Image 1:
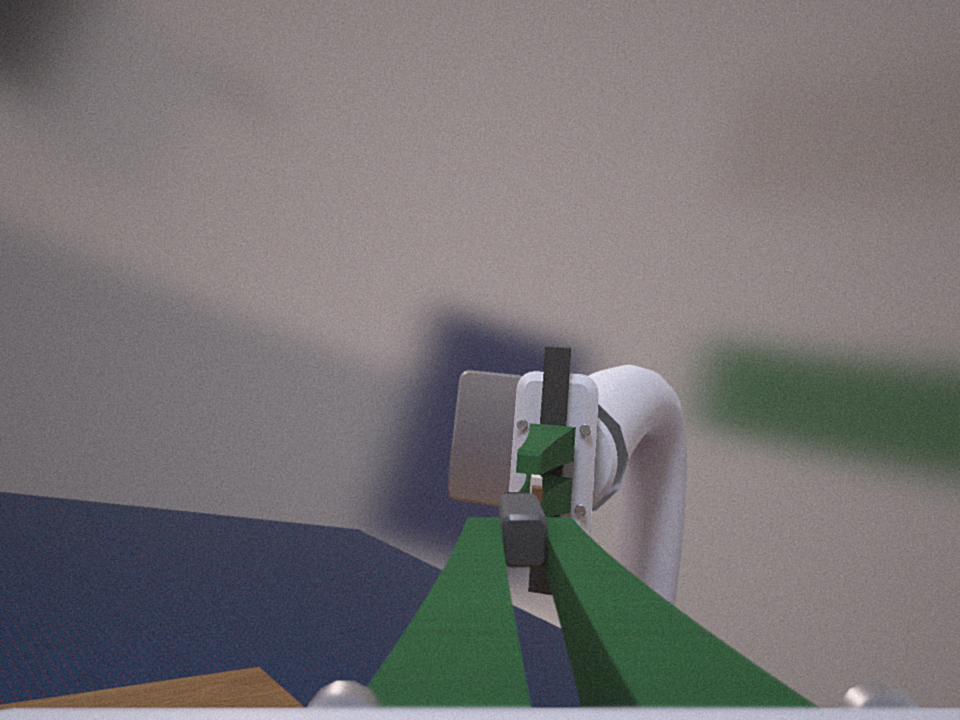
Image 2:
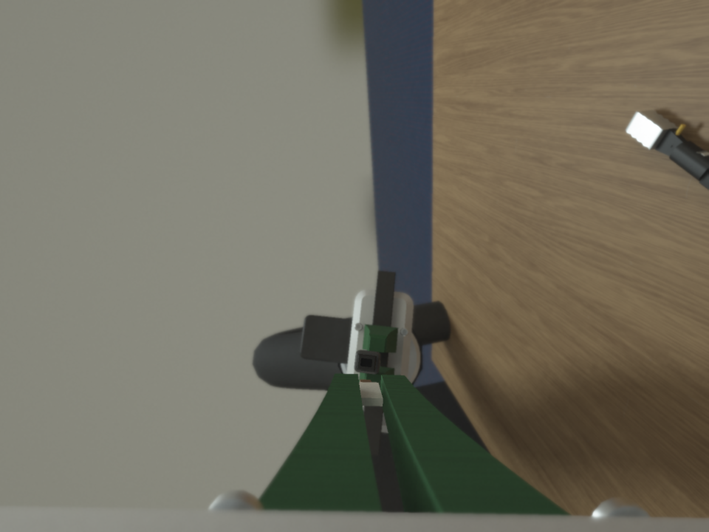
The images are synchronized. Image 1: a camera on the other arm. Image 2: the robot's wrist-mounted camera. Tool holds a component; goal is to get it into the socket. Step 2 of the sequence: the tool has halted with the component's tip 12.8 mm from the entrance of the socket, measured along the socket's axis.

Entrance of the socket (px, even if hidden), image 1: (516, 506)
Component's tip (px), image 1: (537, 495)
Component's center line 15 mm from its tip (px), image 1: (535, 488)
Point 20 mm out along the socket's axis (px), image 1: (511, 485)
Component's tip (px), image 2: (365, 383)
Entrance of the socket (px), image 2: (366, 362)
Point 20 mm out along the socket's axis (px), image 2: (363, 364)
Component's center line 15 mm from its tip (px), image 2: (368, 391)
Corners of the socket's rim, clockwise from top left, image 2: (361, 357), (372, 359), (371, 367), (360, 366)
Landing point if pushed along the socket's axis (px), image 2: (366, 380)
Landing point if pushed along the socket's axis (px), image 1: (543, 509)
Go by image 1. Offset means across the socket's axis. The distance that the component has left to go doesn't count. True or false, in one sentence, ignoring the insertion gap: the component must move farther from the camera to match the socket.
False, it must not move farther from the camera.
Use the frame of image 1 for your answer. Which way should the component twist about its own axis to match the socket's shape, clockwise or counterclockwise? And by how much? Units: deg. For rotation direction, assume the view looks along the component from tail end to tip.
Clockwise, 5°
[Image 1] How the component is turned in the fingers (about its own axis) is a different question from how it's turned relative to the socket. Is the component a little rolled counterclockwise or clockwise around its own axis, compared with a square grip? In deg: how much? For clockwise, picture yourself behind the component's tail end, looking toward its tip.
0°
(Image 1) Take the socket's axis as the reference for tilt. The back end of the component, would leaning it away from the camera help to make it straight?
No
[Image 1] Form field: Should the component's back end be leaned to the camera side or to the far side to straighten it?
The back end should be leaned 8° to the camera side.
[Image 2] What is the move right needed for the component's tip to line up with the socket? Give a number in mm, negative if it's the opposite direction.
0
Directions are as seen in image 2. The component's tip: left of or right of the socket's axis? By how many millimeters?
0 mm
